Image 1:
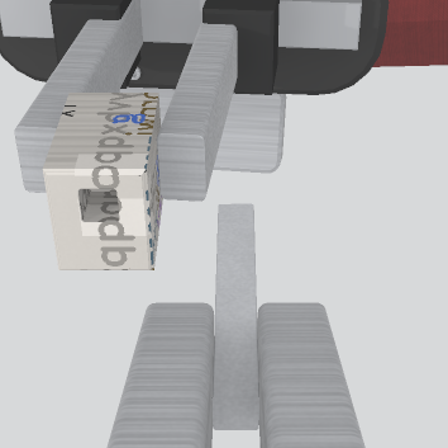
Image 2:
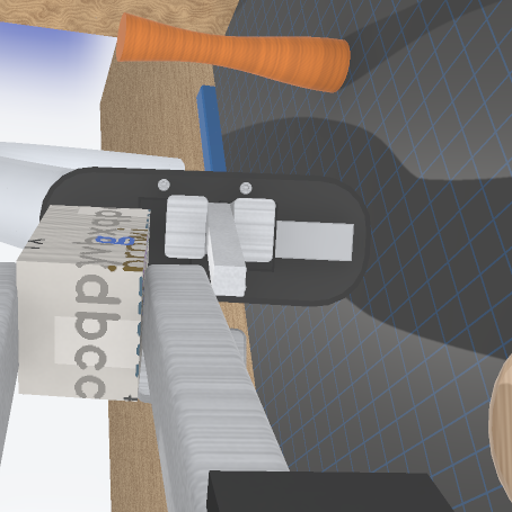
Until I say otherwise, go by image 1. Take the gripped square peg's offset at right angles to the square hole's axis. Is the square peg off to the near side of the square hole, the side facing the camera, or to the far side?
near

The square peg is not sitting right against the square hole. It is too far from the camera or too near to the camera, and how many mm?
Too near to the camera, by 5.5 mm.

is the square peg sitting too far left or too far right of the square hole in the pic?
too far right

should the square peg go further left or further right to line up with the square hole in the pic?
further left
